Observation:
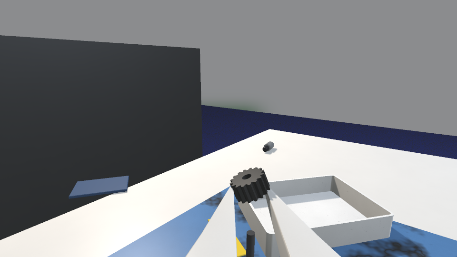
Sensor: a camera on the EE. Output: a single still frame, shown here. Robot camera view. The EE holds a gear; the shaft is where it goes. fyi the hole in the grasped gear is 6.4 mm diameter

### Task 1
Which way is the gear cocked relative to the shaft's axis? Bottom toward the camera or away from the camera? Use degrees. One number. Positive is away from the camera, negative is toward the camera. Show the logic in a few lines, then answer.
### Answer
Bottom at [253, 192]
10 mm back along its center line: [247, 179]
If it were straight, that would be at [253, 178]
The difference has a component of 0.3 px toward the camera
At about 0.66 px/mm, that's 0.3 / 0.66 = 0.5 mm
Its back end leans asin(0.5 / 10) = 3° that way, so its bottom points away from the camera
So: +3

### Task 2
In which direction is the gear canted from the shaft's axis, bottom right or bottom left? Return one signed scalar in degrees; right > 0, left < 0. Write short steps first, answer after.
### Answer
Bottom at [253, 192]
10 mm back along its center line: [247, 179]
If it were straight, that would be at [253, 178]
The difference has a component of 5.7 px left
At about 1.58 px/mm, that's 5.7 / 1.58 = 3.6 mm
Its back end leans asin(3.6 / 10) = 21° that way, so its bottom points right
So: +21

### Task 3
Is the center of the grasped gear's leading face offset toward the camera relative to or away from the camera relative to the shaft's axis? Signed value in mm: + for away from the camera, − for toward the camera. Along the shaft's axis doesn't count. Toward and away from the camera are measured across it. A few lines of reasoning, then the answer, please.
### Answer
Bottom at [253, 192], shaft at [250, 232]
Gap along the axis ≈ 34.2 mm
Pushed straight on, it lands at [251, 237]
Its miss has a component of 5.1 px toward the camera
Scale that way ≈ 0.91 px/mm
Offset = 5.1 / 0.91 = 5.6 mm
So: -5.6
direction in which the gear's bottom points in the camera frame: [0.37, 0.90, 0.25]
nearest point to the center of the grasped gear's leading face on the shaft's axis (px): [251, 188]
